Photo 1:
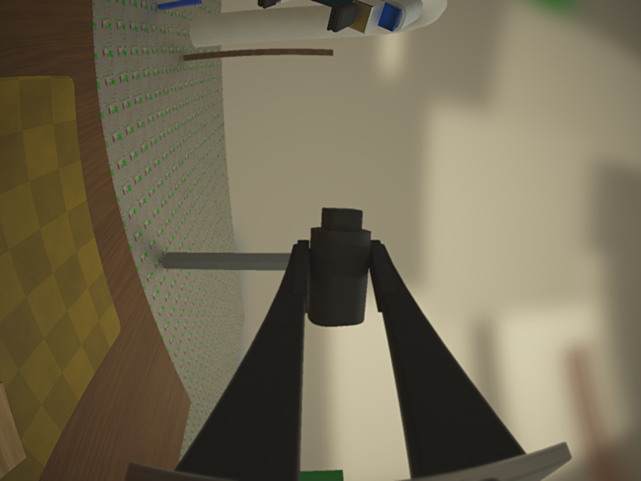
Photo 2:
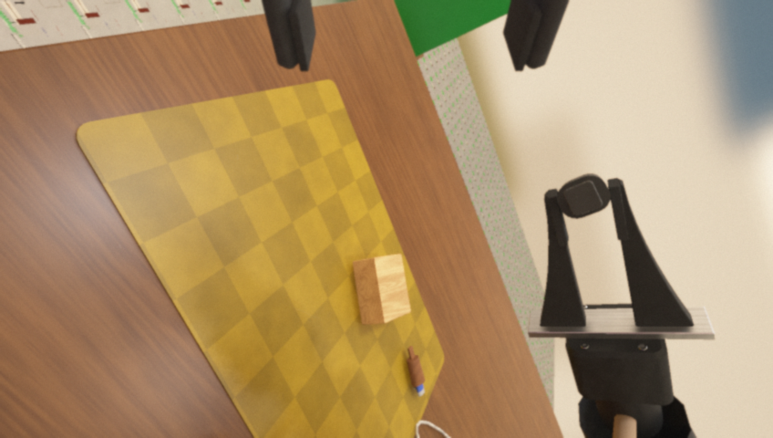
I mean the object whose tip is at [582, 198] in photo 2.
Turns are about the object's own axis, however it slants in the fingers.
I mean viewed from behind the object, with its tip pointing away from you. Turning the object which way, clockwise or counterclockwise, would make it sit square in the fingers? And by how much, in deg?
14° counterclockwise

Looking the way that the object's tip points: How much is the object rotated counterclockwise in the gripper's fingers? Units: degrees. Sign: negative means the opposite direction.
-14
